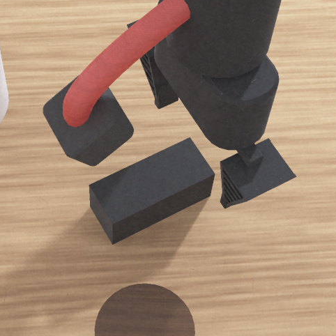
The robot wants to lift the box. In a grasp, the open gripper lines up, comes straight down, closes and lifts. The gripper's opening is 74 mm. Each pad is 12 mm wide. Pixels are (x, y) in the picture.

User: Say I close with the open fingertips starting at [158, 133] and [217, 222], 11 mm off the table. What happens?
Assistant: It's held firmly, and lifts cleanly.
